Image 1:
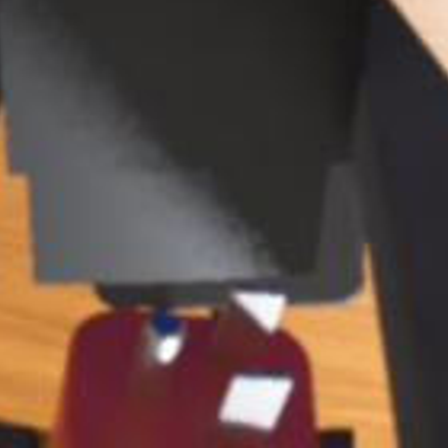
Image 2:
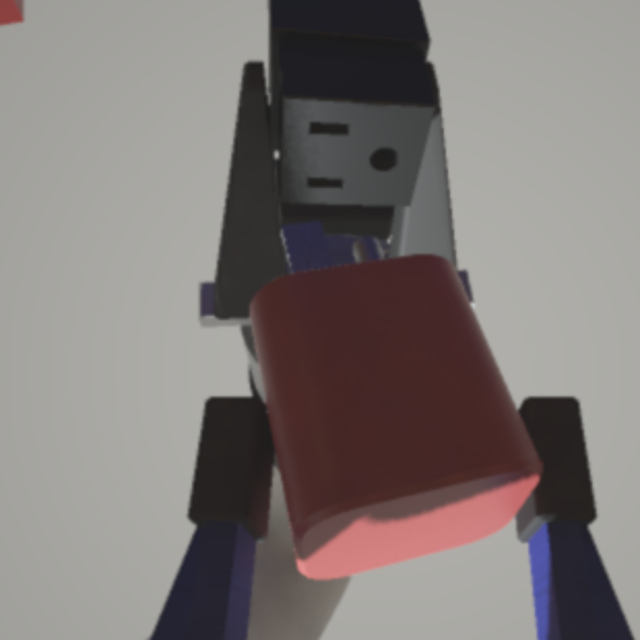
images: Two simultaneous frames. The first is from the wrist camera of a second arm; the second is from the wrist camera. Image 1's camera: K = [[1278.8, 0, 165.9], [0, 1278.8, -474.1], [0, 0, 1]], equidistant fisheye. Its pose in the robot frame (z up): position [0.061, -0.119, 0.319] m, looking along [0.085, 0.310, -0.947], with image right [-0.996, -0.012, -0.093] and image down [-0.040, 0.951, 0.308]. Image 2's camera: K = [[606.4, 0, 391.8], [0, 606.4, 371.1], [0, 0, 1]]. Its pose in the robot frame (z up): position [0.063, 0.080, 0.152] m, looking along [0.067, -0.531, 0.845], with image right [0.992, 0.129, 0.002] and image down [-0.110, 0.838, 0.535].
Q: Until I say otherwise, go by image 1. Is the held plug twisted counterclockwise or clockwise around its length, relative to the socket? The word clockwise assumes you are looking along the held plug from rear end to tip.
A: counterclockwise
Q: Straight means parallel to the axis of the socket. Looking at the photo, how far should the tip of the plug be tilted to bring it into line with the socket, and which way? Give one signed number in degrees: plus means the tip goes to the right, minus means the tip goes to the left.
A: -8.2°
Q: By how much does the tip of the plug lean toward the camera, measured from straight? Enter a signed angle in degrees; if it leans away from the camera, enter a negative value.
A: 2.7°
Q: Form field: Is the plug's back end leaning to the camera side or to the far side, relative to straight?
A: The back end leans 2.7° to the far side.
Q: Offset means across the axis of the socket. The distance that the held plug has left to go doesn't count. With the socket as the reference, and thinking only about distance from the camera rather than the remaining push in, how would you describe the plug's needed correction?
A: Closer to the camera
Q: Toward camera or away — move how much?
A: 0.8 mm toward the camera.
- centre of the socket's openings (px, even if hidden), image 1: [166, 197]
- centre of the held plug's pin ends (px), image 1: [216, 327]
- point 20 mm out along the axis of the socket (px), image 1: [163, 315]
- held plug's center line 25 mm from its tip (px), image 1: [180, 432]
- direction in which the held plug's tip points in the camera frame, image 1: [0.16, -0.94, -0.31]
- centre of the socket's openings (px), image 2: [354, 158]
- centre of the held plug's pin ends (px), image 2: [331, 249]
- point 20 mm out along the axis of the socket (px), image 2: [365, 237]
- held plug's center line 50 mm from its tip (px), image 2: [417, 527]
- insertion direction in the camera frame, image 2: [-0.13, -0.86, 0.49]
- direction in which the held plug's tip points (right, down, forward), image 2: [-0.27, -0.82, 0.51]
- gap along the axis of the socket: 22.9 mm
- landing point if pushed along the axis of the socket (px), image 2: [322, 156]
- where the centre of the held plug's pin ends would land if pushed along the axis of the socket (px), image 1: [225, 194]
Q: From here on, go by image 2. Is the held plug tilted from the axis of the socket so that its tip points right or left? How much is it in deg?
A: left, 8.3 degrees
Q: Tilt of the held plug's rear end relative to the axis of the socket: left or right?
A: right
